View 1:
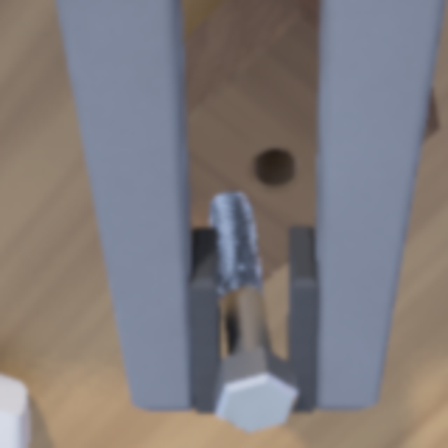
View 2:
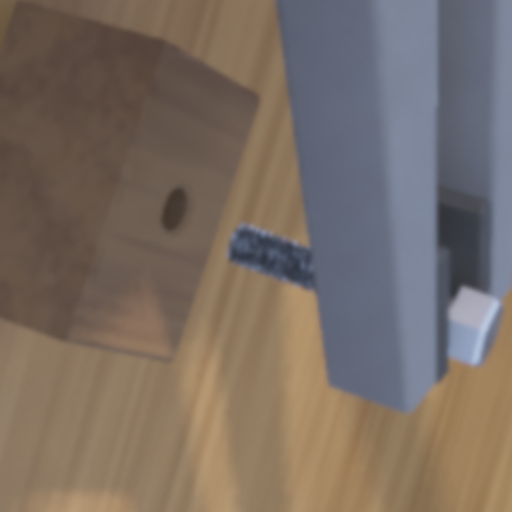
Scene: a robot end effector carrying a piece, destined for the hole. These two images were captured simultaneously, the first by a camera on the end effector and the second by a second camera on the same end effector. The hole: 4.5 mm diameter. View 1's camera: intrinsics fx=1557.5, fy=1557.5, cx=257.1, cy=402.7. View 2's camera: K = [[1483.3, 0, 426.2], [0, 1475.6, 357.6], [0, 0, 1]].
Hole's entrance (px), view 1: (275,170)
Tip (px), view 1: (229,207)
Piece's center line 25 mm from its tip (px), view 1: (256,402)
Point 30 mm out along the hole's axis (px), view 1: (280,359)
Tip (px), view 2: (236,242)
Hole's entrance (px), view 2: (178,210)
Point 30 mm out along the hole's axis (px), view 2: (450,297)
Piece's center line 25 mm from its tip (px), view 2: (486,332)
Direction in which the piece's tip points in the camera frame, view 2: [-0.92, -0.34, 0.21]
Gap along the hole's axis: 10.0 mm
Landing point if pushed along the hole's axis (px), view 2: (148,214)
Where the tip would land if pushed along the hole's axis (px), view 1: (230,151)
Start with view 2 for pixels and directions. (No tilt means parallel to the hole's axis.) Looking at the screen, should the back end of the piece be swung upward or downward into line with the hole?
upward
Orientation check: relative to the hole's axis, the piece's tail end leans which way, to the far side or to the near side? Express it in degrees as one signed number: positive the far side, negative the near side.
8.9
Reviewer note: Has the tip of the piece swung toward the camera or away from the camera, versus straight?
The tip has swung 8.9° toward the camera.
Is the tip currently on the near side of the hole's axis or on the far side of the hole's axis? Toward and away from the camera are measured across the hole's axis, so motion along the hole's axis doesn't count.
Near side
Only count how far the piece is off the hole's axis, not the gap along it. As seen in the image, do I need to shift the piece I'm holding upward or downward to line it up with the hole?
upward
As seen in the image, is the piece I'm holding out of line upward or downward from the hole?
downward
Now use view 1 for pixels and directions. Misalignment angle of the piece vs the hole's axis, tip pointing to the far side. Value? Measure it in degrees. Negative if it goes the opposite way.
-7.3
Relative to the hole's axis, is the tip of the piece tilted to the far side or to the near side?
Near side
